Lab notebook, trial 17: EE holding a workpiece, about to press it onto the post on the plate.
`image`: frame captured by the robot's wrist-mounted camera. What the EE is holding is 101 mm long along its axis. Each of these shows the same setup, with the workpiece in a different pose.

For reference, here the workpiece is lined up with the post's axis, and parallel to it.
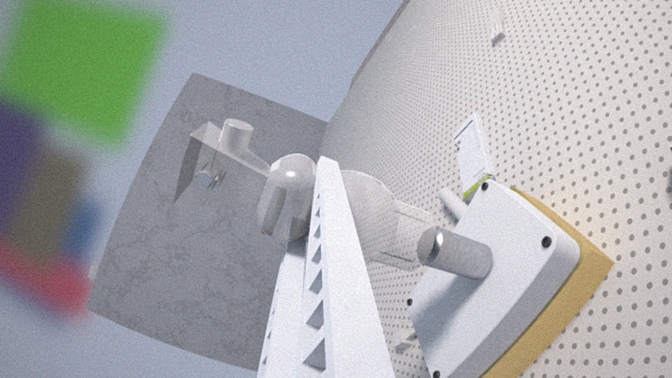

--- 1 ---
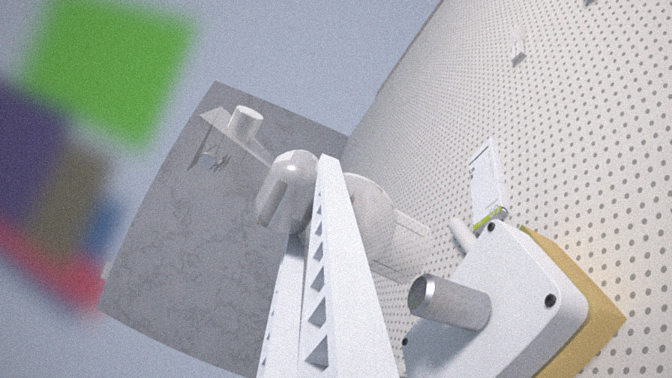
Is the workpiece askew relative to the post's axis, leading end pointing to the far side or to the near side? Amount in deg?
far side, 2.9°

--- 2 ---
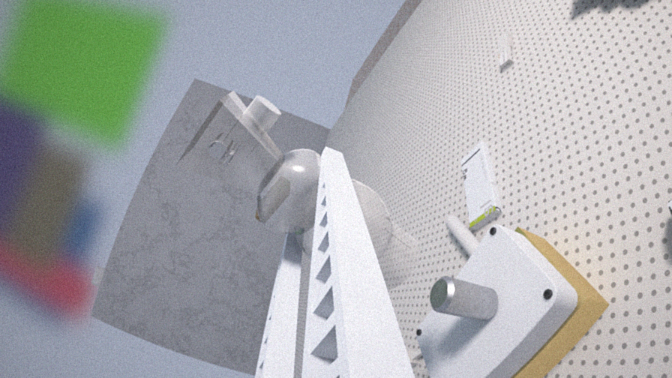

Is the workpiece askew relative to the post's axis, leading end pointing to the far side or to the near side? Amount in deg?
far side, 11.4°
